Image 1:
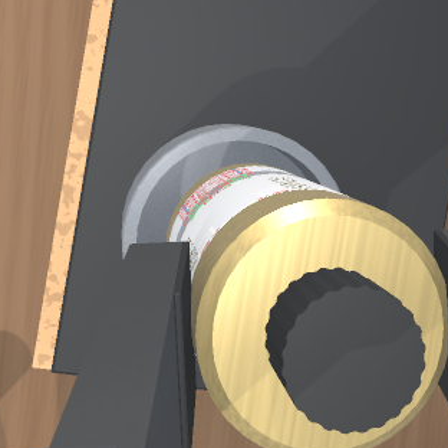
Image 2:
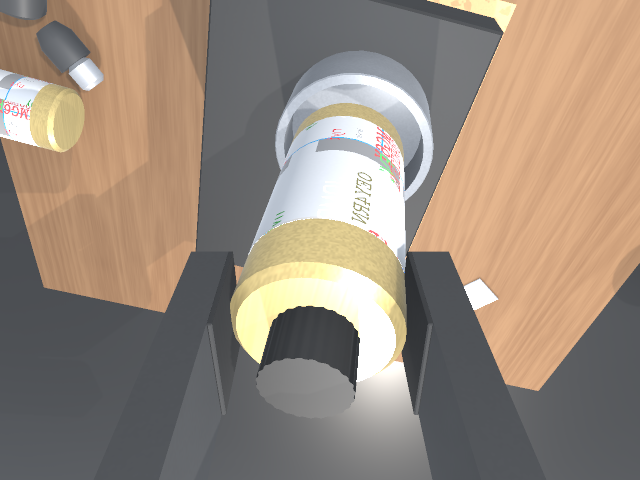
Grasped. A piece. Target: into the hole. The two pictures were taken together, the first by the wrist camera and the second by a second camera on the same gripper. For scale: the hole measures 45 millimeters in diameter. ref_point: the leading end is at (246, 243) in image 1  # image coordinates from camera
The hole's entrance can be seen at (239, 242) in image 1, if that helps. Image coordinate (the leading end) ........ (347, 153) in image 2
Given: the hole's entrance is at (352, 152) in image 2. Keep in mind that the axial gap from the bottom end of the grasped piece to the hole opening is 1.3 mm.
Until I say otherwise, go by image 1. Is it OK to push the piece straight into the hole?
Yes. It's lined up and straight, so push it straight in.
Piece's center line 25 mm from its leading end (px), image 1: (265, 264)
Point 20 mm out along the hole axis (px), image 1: (252, 258)
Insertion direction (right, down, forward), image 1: [-0.17, -0.04, 0.98]
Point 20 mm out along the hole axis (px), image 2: (347, 184)
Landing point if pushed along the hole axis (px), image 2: (347, 152)
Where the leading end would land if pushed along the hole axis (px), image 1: (245, 242)
